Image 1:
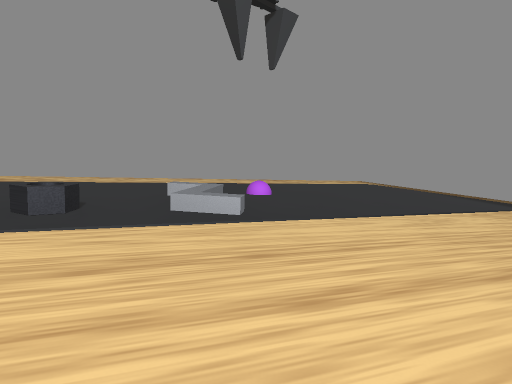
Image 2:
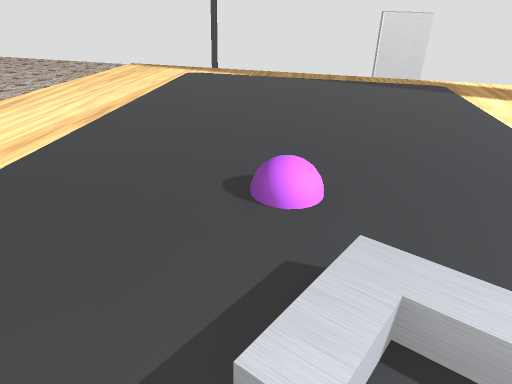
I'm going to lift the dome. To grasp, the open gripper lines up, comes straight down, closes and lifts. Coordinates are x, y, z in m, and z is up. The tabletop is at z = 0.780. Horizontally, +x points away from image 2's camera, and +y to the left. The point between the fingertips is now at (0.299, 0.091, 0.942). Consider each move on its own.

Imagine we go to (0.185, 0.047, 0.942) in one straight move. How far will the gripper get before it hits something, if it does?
All the way

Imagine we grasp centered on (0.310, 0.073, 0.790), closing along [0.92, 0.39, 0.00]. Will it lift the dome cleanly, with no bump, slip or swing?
No.
